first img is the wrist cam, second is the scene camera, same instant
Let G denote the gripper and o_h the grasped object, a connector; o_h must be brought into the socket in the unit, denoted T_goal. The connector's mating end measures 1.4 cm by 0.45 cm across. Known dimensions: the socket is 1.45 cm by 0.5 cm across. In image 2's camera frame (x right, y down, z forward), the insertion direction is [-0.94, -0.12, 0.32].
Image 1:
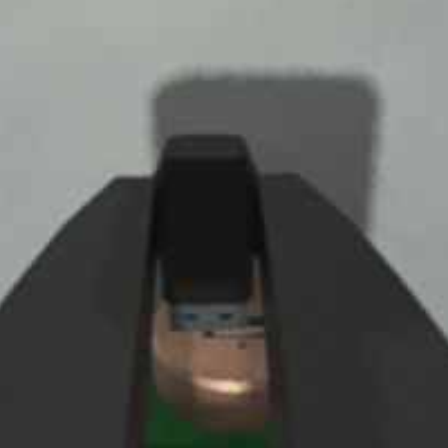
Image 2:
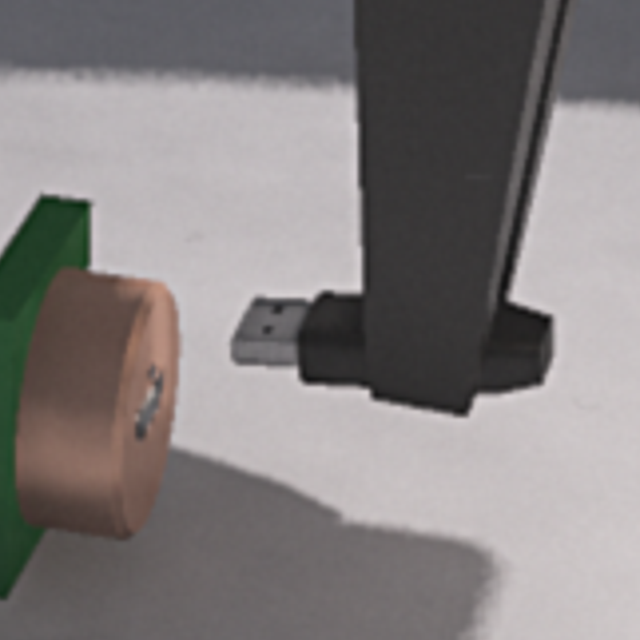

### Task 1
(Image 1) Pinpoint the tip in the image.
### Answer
(207, 322)
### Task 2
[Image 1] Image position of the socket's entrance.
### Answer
(241, 327)
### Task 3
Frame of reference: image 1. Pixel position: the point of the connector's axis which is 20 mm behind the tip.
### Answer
(207, 243)
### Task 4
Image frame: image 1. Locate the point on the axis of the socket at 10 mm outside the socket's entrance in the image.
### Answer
(242, 290)
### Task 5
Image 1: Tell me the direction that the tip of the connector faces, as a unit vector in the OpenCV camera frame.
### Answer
[0.05, 0.76, 0.65]
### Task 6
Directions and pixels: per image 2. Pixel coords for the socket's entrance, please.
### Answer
(150, 407)
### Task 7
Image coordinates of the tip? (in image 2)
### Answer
(241, 333)
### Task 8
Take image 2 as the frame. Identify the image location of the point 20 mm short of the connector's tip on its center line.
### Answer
(393, 341)
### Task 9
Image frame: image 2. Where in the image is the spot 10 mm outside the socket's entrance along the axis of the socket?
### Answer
(224, 419)
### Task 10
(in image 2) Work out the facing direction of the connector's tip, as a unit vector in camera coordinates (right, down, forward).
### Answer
[-0.93, -0.02, 0.35]
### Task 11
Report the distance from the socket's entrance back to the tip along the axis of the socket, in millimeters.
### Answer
10.4
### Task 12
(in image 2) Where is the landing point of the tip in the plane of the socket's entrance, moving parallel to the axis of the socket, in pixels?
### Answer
(164, 322)
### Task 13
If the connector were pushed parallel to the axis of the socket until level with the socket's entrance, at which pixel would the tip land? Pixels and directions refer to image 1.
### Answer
(208, 361)
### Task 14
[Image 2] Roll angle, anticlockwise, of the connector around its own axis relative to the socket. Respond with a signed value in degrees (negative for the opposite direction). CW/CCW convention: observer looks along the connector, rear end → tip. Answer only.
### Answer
0.0
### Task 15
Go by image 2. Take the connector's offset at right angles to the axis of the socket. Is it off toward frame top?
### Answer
Yes
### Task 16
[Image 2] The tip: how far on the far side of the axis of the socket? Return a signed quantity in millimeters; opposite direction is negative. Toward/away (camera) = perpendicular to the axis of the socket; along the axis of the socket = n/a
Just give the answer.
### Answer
+1.7
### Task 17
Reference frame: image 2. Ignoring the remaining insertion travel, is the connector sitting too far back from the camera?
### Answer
Yes.
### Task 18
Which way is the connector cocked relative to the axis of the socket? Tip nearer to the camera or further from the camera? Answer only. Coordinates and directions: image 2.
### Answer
further
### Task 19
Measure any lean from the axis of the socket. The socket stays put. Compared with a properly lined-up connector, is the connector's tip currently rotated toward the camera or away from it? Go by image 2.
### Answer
The tip is rotated 2.7° away from the camera.
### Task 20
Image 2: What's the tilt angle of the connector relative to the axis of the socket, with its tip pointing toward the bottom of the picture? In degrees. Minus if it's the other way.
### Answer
+5.0
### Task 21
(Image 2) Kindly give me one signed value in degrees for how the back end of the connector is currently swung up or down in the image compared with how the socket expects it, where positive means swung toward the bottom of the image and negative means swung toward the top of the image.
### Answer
-5.0°
